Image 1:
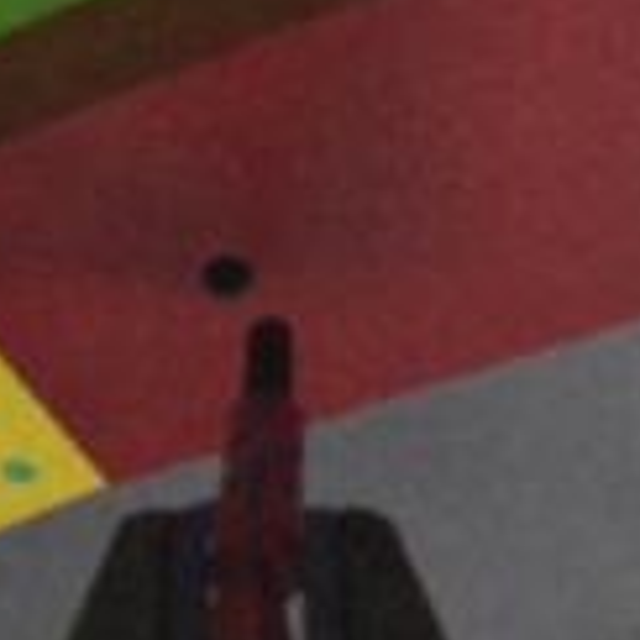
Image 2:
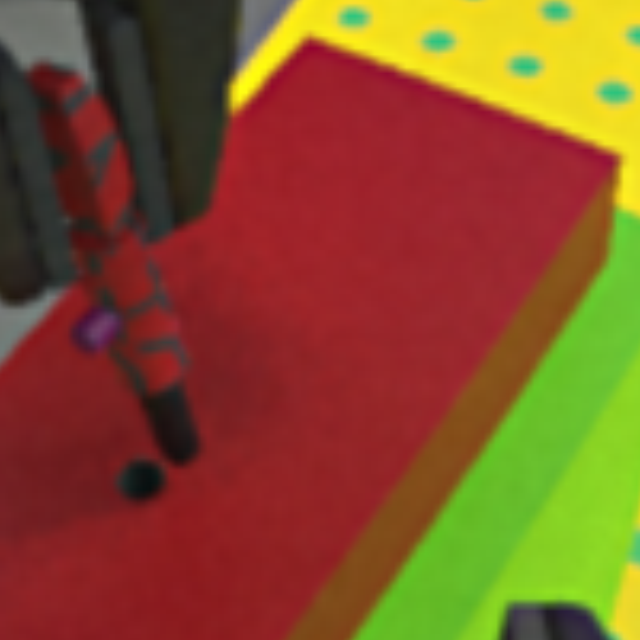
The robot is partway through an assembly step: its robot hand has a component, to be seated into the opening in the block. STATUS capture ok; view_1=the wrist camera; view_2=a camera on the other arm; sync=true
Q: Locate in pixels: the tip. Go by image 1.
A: (270, 334)
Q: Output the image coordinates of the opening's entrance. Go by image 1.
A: (227, 276)
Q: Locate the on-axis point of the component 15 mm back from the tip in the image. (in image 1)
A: (262, 469)
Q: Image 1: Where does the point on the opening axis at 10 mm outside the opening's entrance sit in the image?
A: (225, 369)
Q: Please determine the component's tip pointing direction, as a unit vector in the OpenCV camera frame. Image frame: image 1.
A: [0.04, -0.55, 0.83]
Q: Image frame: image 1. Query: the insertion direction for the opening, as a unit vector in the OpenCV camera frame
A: [-0.01, -0.66, 0.76]
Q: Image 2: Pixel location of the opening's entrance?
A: (141, 479)
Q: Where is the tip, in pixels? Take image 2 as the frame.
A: (181, 449)
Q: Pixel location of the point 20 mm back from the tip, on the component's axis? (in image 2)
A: (120, 278)
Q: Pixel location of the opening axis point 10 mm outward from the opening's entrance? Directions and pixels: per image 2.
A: (123, 411)
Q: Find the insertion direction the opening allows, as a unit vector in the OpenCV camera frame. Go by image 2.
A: [0.11, 0.63, 0.77]
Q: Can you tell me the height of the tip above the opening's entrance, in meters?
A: 0.0043
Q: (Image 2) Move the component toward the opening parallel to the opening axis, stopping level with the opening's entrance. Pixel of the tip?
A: (187, 478)
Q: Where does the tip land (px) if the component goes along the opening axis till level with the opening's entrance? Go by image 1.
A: (270, 295)
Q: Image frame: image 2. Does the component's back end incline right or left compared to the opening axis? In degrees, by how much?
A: 5° left
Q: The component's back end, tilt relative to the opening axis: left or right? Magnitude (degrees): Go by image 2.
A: 5° left
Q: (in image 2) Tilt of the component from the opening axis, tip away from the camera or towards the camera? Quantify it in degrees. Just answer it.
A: 6° towards
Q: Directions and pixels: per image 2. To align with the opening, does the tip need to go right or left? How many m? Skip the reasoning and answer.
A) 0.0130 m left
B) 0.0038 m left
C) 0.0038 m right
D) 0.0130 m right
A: B
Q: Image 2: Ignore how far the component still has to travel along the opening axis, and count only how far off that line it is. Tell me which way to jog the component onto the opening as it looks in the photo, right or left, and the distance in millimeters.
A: Left, 3.8 millimeters
